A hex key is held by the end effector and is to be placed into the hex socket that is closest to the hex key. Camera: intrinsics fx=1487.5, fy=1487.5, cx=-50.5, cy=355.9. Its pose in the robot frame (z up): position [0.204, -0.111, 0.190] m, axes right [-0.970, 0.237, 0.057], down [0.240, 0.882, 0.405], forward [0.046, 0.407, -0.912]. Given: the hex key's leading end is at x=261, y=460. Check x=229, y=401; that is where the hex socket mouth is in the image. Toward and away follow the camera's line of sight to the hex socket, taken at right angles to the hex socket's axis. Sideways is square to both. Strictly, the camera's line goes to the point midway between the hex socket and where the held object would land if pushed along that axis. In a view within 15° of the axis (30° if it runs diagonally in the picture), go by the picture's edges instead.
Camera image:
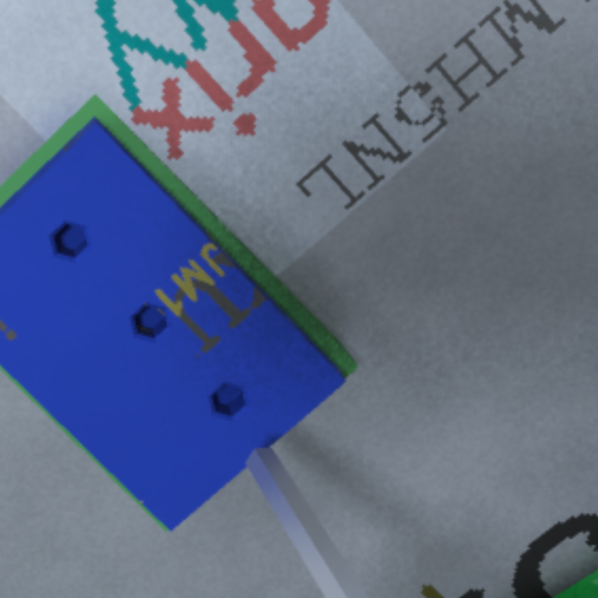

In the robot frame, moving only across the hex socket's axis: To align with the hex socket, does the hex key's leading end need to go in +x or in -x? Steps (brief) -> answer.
Move right ≈ -1.2 mm, along [-0.99, -0.15, 0.06]
Move away from the camera ≈ -3.7 mm, along [-0.14, 0.98, 0.15]
x: -1.2 × -0.99 + -3.7 × -0.14 = 1.7 mm
Final answer: +x
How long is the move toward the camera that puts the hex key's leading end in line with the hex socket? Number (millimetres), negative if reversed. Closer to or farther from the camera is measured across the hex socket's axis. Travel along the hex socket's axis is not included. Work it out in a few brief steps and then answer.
Leading end at x=261, y=460, hex socket at x=229, y=401
Gap along the axis ≈ 13.9 mm
Pushed straight in, it lands at x=247, y=423
Its miss has a component of 25.9 px away from the camera
Scale that way ≈ 7.05 px/mm
Offset = 25.9 / 7.05 = 3.7 mm
Final answer: 3.7
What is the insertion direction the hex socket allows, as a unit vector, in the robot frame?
[-0.09, 0.14, -0.99]
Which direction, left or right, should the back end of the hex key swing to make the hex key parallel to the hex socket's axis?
Left
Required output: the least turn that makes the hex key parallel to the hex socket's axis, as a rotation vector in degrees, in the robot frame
[7, 7, 0]
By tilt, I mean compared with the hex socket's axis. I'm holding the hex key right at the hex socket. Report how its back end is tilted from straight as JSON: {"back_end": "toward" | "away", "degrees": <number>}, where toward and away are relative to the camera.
{"back_end": "away", "degrees": 8}
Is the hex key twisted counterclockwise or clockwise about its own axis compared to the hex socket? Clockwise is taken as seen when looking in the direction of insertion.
Counterclockwise
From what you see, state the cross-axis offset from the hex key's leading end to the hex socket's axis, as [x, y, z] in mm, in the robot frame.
[1.7, -3.4, -0.6]
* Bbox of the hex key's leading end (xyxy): [245, 446, 277, 474]
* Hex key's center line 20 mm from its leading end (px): x=311, y=540
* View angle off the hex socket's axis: 20°
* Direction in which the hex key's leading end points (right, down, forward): [-0.08, -0.38, 0.92]
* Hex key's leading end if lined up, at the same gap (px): x=242, y=438
